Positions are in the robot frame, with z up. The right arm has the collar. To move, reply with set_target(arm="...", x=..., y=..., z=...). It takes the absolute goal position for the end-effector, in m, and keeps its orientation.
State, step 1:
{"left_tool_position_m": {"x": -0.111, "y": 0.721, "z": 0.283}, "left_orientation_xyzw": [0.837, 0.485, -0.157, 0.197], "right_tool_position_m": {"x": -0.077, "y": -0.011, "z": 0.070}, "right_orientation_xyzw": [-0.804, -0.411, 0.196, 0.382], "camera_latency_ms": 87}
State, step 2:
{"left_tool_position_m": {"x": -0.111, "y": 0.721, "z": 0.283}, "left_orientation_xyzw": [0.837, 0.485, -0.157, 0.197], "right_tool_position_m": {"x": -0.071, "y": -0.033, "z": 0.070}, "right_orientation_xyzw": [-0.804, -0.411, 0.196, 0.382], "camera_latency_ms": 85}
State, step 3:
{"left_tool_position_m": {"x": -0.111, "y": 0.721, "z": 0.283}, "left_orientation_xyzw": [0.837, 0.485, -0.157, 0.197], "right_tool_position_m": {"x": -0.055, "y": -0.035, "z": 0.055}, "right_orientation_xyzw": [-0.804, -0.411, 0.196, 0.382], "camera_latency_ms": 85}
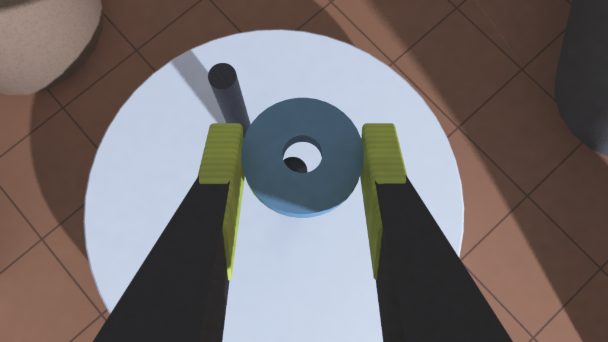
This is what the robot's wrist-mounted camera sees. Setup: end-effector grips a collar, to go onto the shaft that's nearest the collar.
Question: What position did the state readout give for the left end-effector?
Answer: {"x": -0.111, "y": 0.721, "z": 0.283}
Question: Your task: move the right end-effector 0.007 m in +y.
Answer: set_target(arm="right", x=-0.055, y=-0.028, z=0.055)
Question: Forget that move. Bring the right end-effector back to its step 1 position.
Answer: set_target(arm="right", x=-0.077, y=-0.011, z=0.070)
